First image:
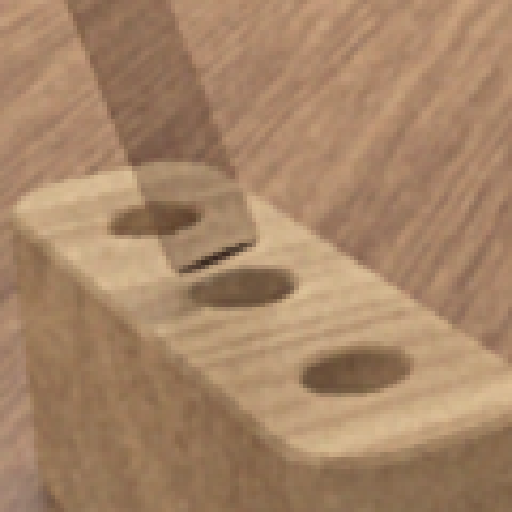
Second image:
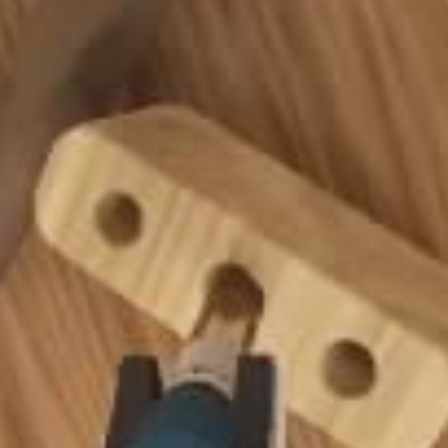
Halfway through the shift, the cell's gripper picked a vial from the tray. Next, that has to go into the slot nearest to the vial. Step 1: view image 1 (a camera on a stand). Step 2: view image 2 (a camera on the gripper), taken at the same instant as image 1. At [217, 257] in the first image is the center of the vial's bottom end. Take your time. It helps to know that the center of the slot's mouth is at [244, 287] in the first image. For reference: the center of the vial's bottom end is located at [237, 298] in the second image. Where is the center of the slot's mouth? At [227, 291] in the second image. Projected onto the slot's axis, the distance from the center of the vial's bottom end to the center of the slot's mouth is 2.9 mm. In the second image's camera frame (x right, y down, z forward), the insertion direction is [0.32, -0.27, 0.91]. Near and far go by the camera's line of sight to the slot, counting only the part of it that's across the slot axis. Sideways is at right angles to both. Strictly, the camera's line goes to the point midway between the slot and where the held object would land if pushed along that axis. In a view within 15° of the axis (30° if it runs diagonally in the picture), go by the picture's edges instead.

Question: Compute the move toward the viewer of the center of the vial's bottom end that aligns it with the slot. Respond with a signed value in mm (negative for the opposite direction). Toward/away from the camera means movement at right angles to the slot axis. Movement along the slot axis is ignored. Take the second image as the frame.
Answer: -2.9

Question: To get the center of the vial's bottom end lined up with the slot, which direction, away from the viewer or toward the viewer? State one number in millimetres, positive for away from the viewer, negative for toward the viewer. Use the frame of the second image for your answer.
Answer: 2.9

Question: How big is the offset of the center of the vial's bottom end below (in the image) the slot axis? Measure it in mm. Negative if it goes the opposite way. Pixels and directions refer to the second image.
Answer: 1.9

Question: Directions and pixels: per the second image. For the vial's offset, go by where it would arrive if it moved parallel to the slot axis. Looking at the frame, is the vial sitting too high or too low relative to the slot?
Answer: Too low

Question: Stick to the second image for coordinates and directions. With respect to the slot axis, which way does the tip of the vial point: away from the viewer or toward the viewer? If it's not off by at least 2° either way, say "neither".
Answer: away

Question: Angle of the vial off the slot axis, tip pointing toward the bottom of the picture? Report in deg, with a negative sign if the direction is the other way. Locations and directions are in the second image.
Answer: -11

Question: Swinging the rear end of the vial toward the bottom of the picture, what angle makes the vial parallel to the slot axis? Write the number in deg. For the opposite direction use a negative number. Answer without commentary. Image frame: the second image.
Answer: -11

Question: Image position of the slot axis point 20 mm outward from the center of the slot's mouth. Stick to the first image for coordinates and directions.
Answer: [229, 114]

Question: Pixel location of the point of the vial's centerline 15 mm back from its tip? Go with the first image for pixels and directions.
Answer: [168, 131]

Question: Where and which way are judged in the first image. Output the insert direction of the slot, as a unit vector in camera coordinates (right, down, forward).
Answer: [0.03, 0.96, 0.28]

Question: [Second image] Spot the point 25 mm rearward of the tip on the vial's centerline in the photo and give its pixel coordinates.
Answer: [221, 342]

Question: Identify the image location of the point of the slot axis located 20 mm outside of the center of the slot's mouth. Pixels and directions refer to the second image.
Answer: [174, 323]

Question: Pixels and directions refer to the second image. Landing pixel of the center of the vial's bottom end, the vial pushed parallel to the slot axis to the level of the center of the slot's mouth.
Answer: [244, 293]

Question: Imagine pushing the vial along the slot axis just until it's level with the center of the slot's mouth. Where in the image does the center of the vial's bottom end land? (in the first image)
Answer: [220, 282]

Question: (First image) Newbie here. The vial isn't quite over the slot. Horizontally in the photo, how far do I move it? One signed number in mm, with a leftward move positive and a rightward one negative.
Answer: -2.6 mm

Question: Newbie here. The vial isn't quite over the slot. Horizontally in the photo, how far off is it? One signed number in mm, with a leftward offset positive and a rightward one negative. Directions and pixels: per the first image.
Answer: +2.6 mm

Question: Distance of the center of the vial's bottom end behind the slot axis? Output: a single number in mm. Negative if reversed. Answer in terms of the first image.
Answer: 2.3

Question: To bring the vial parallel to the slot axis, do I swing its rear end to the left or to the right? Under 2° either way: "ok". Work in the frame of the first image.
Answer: right

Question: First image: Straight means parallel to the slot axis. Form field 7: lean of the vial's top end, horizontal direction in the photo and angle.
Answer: Left, 16°
